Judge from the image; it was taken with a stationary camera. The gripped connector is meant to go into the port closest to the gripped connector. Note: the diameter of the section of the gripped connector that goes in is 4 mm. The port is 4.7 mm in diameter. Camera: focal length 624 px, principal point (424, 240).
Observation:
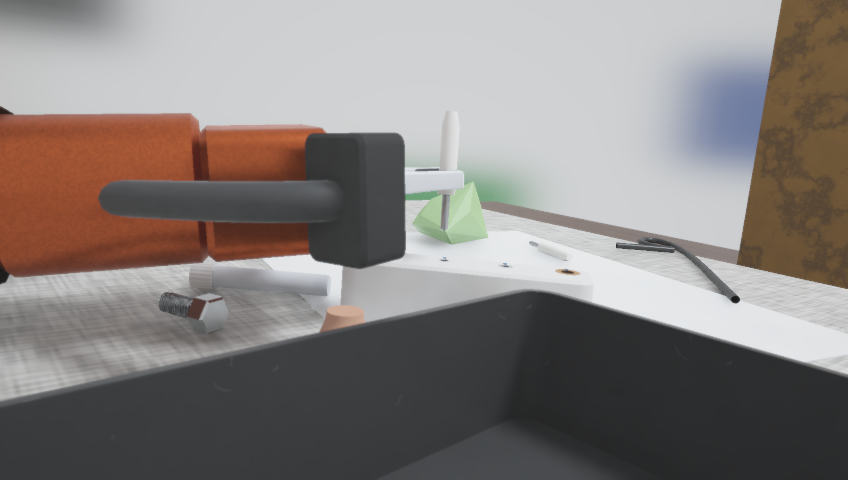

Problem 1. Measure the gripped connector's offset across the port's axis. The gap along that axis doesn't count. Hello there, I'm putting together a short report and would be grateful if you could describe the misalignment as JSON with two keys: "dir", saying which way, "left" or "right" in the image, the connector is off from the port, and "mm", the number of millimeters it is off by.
{"dir": "left", "mm": 1.3}
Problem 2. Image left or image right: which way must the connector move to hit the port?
Image right
